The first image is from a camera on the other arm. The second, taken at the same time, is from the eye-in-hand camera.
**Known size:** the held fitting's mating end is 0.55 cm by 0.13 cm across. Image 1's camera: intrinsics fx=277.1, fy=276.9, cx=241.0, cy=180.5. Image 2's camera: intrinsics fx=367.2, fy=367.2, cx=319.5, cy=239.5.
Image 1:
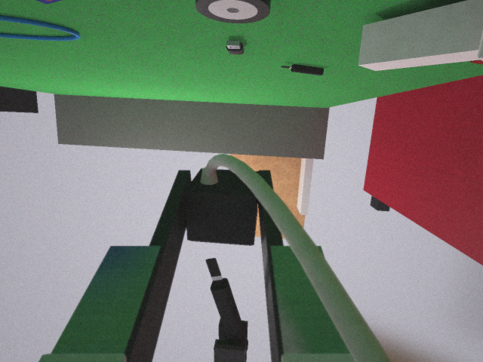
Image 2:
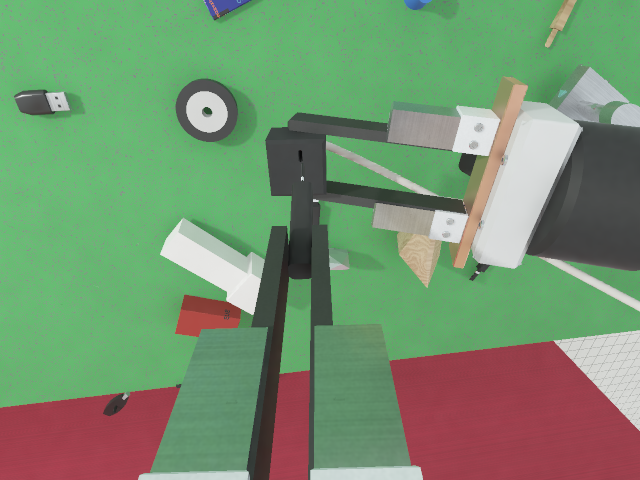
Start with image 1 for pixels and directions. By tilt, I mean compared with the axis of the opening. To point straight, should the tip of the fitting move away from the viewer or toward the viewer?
toward
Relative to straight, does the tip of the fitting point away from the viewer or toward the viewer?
away
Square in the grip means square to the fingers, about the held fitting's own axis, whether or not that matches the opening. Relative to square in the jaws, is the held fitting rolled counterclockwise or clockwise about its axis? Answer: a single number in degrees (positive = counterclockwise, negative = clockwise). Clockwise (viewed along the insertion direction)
0
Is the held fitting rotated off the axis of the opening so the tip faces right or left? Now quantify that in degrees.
Left, 15 deg
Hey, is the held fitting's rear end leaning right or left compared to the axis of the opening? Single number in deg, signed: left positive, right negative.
-15
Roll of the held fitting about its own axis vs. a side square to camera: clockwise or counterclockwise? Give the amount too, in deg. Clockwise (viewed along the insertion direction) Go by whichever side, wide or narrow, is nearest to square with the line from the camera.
Unclear from this view: somewhere between 13 deg counterclockwise and 51 deg counterclockwise. A closer look or another angle would help.
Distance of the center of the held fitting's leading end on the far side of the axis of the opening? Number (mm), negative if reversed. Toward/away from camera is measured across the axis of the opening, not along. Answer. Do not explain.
-2.1
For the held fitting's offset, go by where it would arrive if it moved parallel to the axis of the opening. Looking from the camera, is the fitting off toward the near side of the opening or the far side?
Near side
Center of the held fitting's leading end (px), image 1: (210, 259)
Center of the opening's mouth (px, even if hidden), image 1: (210, 229)
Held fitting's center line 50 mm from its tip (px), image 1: (236, 333)
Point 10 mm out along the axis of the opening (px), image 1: (211, 246)
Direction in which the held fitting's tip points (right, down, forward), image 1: [-0.25, -0.92, -0.31]
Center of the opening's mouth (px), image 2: (300, 156)
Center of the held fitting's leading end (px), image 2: (302, 167)
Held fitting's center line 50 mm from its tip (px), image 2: (301, 251)
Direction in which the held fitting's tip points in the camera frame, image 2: [-0.02, -0.74, 0.68]
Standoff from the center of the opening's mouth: 15.8 mm
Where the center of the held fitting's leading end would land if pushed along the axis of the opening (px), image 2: (304, 156)
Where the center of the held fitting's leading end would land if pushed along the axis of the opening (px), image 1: (209, 231)
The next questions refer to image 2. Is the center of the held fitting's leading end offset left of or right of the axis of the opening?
Right
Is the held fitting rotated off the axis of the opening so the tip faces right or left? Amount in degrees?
Left, 5 deg
